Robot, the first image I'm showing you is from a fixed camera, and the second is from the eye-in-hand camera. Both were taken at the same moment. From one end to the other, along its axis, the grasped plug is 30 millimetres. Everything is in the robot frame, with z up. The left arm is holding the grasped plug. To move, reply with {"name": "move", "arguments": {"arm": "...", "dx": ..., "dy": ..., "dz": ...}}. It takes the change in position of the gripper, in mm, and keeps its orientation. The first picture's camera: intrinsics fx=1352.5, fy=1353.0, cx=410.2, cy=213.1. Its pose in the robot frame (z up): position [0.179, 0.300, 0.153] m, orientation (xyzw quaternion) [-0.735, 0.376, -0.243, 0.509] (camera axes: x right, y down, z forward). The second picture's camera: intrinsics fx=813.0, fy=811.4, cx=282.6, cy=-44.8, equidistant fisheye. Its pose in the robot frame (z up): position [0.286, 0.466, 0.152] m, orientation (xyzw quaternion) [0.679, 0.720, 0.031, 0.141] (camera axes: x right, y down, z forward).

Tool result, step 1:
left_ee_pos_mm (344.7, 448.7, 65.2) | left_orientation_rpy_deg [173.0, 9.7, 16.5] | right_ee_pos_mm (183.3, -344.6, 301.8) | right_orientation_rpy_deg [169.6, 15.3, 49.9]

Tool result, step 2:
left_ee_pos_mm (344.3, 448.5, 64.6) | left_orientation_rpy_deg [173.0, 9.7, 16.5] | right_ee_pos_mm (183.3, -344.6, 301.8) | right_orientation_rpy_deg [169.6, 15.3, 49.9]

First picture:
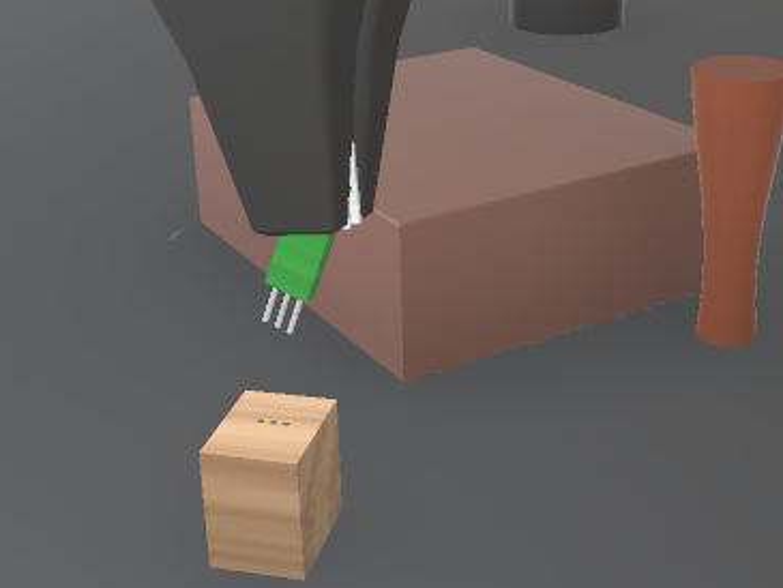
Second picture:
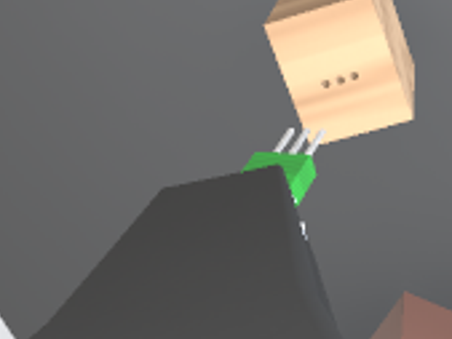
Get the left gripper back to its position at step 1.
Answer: {"name": "move", "arguments": {"arm": "left", "dx": 0.4, "dy": 0.2, "dz": 0.6}}
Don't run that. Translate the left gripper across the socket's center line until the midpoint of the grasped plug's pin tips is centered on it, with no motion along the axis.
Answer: {"name": "move", "arguments": {"arm": "left", "dx": 0.3, "dy": 2.8, "dz": 0.0}}
